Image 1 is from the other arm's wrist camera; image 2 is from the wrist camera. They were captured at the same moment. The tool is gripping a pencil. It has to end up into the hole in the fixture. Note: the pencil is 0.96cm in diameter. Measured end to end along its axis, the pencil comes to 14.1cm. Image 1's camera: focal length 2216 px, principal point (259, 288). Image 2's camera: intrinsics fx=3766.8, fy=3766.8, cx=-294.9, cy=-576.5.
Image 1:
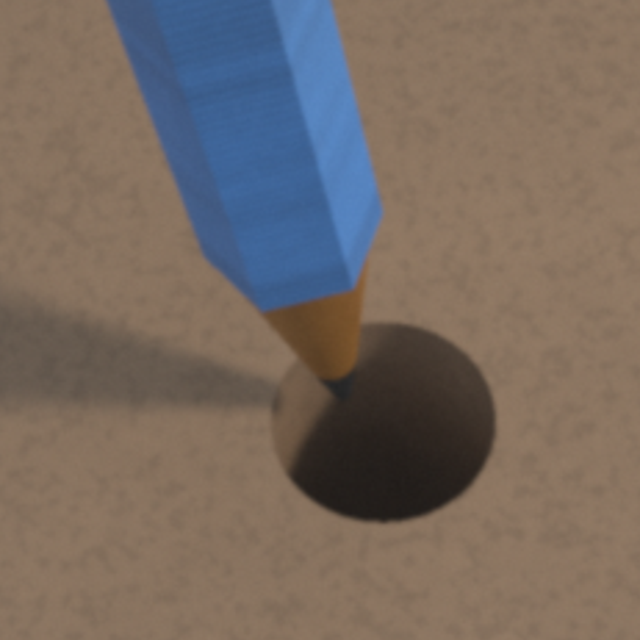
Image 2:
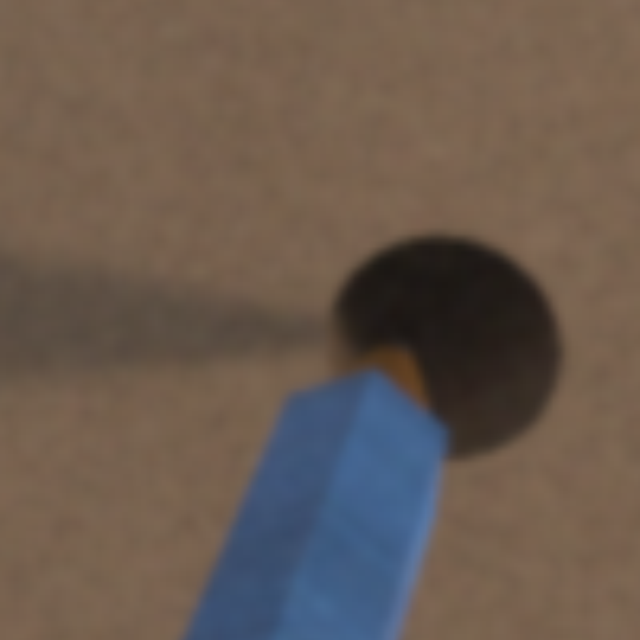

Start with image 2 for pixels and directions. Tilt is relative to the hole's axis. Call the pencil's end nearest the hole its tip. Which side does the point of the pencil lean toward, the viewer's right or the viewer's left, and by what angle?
The viewer's right, 6.7°
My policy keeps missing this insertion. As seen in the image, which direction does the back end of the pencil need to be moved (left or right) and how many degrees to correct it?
Right, 6.7 degrees
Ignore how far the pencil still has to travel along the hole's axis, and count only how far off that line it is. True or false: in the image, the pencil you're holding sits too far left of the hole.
True
